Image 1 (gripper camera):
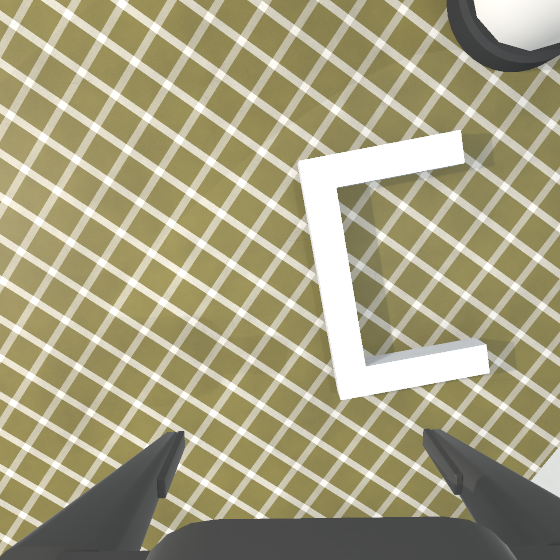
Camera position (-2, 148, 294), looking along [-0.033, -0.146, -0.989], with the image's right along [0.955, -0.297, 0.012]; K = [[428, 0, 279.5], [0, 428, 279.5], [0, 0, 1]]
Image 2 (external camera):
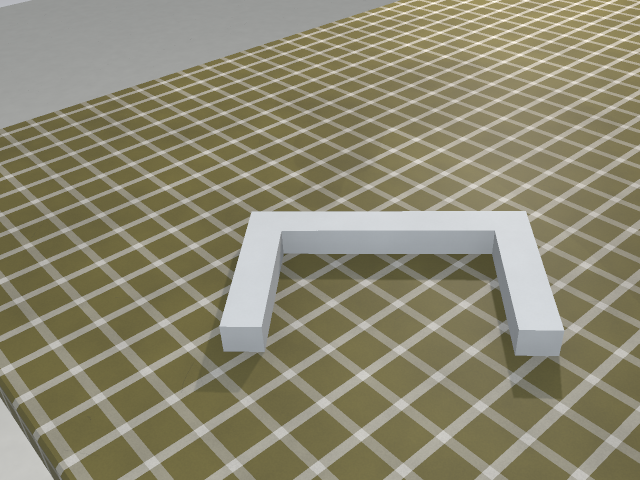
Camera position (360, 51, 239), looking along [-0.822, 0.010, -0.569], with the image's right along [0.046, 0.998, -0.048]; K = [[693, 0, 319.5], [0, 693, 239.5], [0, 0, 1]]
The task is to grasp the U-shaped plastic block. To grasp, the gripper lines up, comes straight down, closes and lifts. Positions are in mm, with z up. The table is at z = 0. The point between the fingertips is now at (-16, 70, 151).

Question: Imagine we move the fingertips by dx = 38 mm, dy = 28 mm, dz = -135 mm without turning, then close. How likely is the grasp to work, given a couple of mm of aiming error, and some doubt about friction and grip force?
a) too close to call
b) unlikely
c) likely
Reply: a

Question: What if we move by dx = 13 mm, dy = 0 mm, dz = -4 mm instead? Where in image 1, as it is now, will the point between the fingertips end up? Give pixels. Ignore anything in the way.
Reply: (336, 422)

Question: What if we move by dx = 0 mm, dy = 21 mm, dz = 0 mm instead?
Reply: (287, 385)

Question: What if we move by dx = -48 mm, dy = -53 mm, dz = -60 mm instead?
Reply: (237, 496)

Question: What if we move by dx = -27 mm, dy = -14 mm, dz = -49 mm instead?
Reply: (252, 427)

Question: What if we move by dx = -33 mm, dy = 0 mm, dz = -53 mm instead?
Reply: (231, 401)

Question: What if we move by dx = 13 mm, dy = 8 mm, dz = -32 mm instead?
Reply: (321, 373)

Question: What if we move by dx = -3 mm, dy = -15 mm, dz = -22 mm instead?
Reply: (303, 445)
